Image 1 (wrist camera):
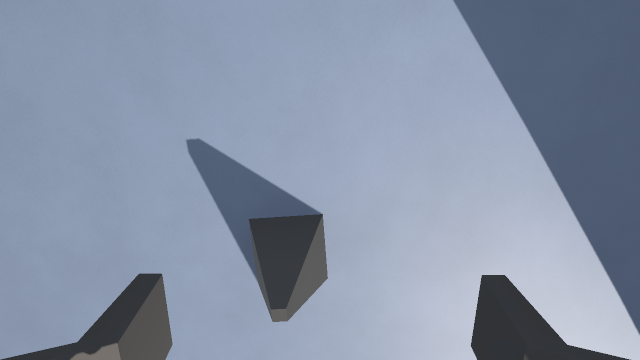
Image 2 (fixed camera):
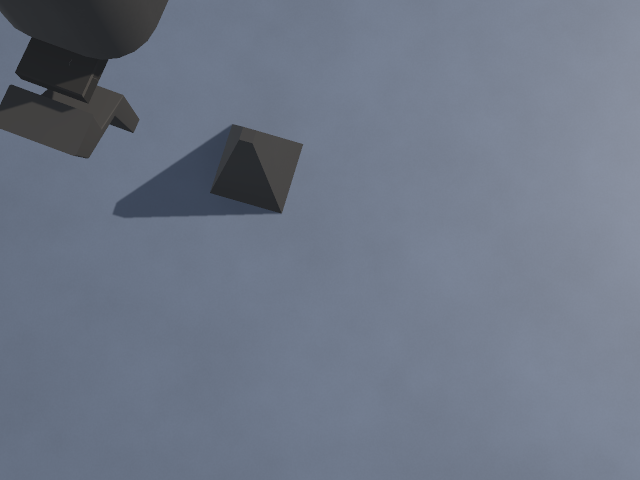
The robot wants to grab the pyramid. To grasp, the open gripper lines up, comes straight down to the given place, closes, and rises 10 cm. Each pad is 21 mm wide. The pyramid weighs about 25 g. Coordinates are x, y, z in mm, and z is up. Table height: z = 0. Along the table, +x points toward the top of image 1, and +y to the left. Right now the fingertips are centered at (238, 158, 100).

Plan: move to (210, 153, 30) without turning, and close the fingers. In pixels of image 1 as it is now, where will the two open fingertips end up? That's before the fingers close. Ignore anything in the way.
(244, 262) and (421, 263)

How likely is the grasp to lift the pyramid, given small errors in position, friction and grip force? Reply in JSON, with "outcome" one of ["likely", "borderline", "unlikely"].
{"outcome": "likely"}
